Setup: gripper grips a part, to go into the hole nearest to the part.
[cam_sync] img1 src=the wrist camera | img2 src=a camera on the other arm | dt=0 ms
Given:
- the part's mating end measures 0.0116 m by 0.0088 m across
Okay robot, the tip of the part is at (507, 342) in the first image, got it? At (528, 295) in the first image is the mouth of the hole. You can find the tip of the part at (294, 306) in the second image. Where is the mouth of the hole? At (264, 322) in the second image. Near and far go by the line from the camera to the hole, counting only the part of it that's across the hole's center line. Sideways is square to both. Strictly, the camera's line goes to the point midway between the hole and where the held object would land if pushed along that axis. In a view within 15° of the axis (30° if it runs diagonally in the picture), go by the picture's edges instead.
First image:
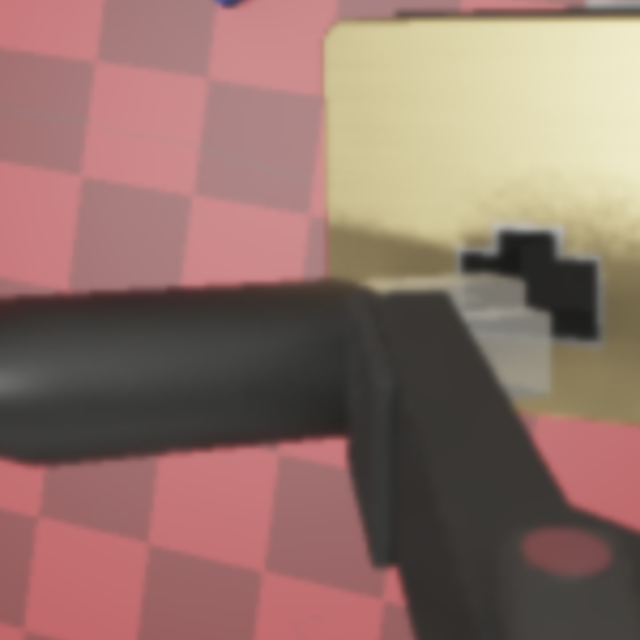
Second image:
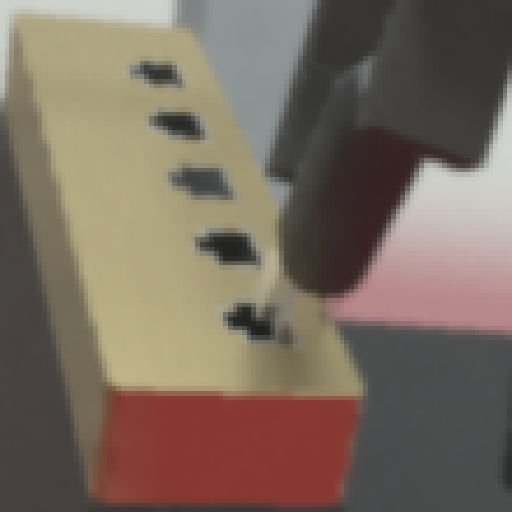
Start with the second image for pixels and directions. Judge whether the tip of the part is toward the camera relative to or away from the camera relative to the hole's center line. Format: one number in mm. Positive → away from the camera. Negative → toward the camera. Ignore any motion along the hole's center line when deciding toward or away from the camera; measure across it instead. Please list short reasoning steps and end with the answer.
The second image: tip at (294, 306), hole at (264, 322)
The first image: tip at (507, 342), hole at (528, 295)
Let g be the gap along the axis, d the offset away from the second image's camera, and s the offset to the right in the second image
s ≈ 3.6 mm
In the second image it looks 3.0 mm out along the axis: 0.89 g + 0.45 d = 3.0
In the first image it looks 3.2 mm out along the axis: 0.36 g - 0.7 d + 0.62 s = 3.2
Solving: g = 3.2 mm, d = 0.3 mm
Answer: 0.3
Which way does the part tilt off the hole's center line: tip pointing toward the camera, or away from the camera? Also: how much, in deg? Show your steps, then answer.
If it were straight, the part would be seen about 64° from end-on
It's seen about 33° from end-on
Its back end leans 64 - 33 = 31° toward the camera, so its tip points away from the camera
Answer: away, 31°
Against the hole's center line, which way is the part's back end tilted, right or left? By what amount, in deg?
right, 8°
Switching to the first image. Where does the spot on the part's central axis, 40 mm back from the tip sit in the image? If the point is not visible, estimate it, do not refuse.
(76, 375)
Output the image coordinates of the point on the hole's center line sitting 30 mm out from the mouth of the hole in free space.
(388, 353)
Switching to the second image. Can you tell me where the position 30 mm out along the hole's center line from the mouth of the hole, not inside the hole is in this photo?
(300, 122)
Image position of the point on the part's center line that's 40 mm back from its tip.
(370, 143)
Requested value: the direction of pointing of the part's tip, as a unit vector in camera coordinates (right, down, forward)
[-0.32, 0.50, 0.80]
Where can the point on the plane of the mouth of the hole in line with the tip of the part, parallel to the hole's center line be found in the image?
(290, 326)
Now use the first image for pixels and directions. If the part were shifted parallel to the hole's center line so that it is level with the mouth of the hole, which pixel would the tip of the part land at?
(520, 336)
